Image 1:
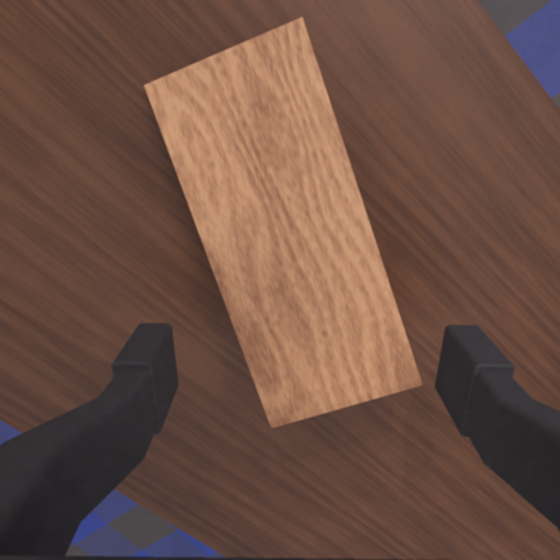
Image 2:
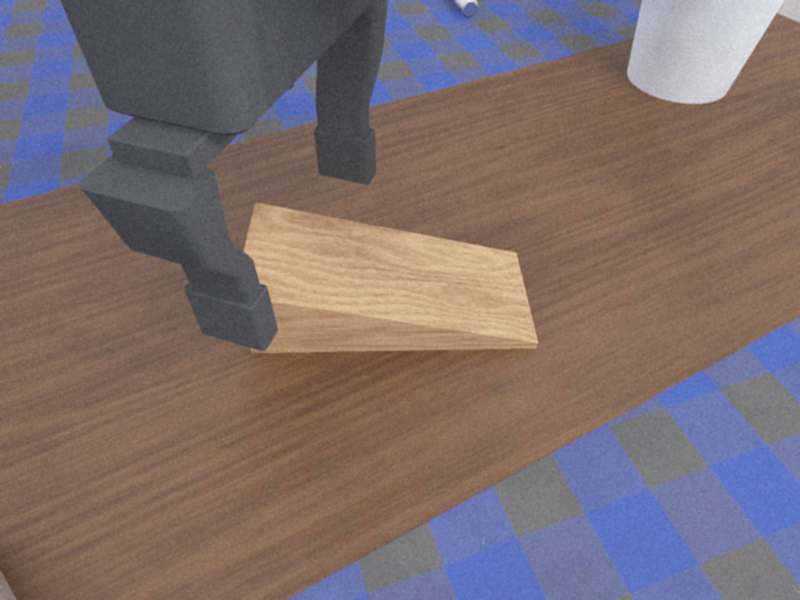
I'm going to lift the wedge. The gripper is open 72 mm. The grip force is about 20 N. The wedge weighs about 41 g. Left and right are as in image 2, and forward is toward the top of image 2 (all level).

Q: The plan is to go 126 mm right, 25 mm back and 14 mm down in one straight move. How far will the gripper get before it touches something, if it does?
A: All the way
